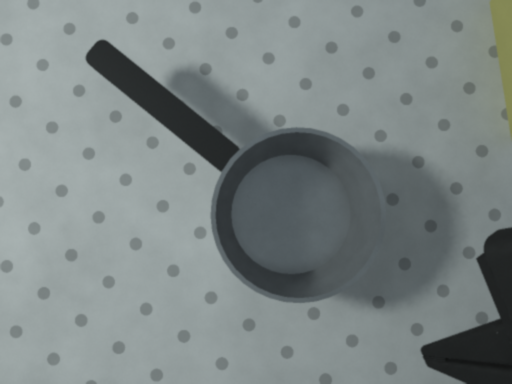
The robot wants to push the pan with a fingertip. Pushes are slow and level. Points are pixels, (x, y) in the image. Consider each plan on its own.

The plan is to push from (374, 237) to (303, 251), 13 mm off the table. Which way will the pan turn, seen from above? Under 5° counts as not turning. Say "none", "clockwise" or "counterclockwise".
clockwise

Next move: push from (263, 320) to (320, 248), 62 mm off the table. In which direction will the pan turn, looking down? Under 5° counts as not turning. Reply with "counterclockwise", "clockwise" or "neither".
counterclockwise
